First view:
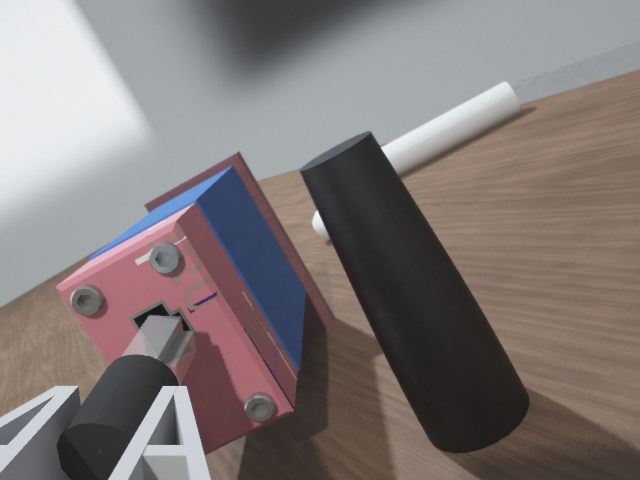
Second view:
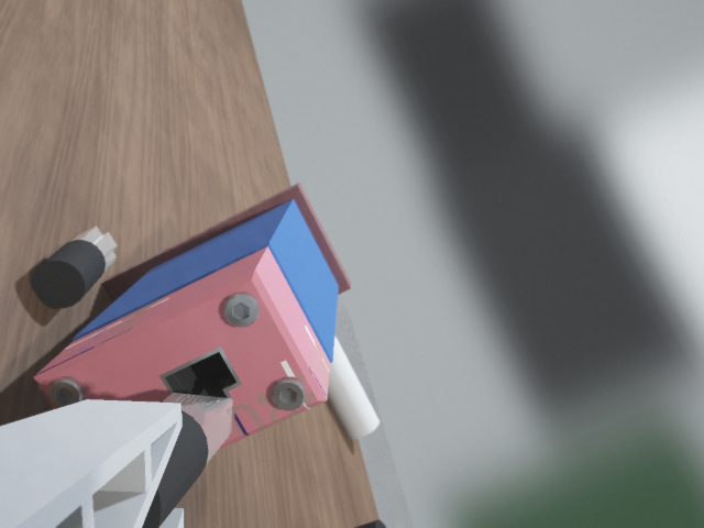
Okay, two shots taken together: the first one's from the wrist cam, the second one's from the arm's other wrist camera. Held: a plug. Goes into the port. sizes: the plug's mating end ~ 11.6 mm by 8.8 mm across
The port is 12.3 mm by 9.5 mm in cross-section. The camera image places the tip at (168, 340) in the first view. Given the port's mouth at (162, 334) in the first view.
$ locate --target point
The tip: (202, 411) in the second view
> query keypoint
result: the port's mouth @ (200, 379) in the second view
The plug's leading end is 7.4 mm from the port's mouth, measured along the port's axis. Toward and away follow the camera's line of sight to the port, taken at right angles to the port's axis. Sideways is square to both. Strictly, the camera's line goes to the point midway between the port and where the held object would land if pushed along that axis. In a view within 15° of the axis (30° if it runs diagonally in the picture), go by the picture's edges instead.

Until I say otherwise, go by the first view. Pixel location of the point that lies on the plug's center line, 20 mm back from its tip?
(133, 401)

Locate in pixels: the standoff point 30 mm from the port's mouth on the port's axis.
(118, 404)

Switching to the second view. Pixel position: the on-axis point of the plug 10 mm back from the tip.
(182, 433)

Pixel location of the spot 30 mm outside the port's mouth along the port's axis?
(158, 460)

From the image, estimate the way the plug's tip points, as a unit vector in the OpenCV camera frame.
[0.14, -0.16, 0.98]

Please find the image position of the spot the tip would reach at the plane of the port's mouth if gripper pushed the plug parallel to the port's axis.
(210, 394)

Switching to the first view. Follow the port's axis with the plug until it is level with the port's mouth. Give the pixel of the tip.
(176, 326)

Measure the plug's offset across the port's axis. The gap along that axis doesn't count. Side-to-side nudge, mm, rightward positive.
-1.6 mm

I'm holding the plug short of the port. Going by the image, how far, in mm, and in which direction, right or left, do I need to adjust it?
1.6 mm, left

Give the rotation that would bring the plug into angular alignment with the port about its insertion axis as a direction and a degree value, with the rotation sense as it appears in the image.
anticlockwise 28.7 deg

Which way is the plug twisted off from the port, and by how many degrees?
Clockwise, 28.7°

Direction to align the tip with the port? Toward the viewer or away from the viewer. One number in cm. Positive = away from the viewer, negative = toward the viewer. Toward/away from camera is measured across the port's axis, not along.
0.33

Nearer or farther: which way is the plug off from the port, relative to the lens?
Nearer

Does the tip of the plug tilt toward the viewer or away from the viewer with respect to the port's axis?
toward

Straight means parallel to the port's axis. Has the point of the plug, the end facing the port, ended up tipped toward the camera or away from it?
Toward the camera

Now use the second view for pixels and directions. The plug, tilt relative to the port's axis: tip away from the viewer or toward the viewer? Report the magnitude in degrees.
0.6 degrees away
